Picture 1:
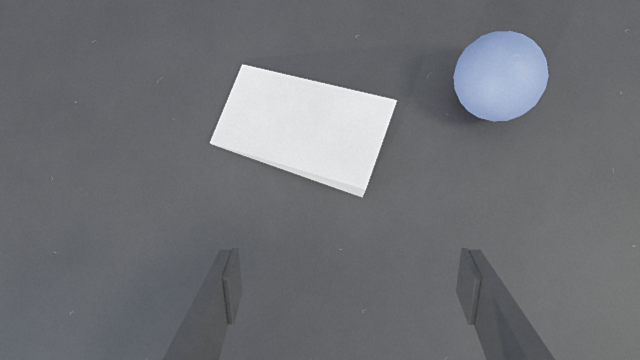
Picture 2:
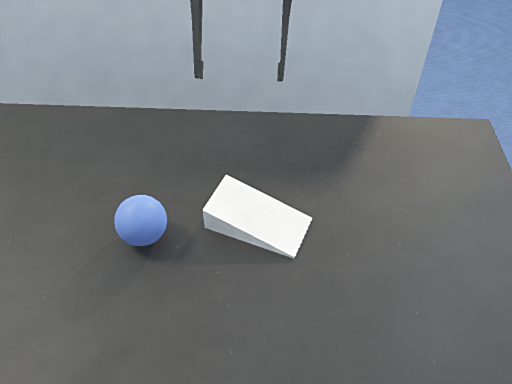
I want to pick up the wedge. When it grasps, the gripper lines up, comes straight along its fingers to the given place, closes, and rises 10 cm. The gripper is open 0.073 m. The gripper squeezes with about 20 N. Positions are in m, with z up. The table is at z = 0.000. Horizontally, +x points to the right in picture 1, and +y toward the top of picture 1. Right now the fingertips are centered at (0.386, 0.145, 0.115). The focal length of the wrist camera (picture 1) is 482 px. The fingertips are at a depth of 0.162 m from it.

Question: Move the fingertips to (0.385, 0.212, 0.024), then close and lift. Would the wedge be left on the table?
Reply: Yes

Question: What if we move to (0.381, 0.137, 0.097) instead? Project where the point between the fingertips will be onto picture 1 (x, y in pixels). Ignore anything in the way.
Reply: (333, 290)

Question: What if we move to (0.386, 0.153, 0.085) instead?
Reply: (346, 250)

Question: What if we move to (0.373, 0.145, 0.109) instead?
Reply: (310, 269)

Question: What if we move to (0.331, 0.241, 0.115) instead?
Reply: (197, 10)

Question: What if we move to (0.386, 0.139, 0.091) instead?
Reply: (346, 284)

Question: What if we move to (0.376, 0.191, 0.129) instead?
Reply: (316, 126)
